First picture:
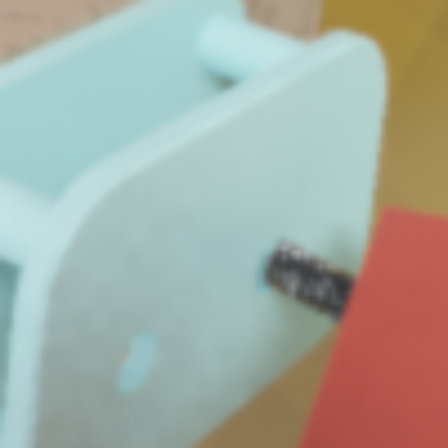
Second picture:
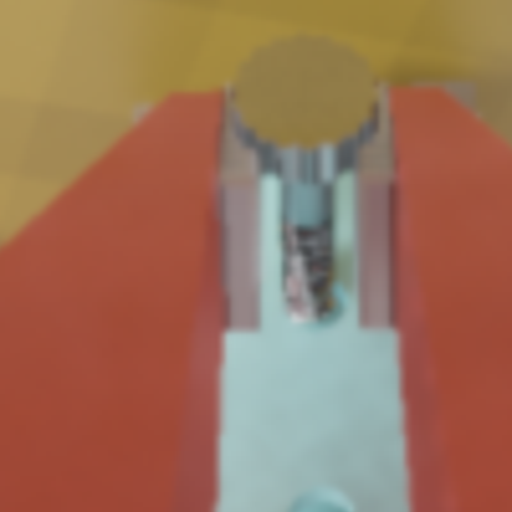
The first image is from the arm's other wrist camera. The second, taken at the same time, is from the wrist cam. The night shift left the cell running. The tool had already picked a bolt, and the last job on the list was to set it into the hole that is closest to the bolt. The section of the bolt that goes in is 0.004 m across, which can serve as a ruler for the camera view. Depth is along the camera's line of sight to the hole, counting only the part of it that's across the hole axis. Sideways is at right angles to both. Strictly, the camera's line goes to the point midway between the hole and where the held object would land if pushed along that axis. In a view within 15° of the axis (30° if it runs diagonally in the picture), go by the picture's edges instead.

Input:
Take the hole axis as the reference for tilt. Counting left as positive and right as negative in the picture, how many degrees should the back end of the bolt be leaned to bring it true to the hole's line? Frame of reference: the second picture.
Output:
5°
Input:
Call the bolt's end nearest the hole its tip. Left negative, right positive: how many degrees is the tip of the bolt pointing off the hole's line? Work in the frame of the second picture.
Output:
-5°
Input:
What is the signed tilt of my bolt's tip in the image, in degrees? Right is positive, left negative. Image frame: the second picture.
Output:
-5°
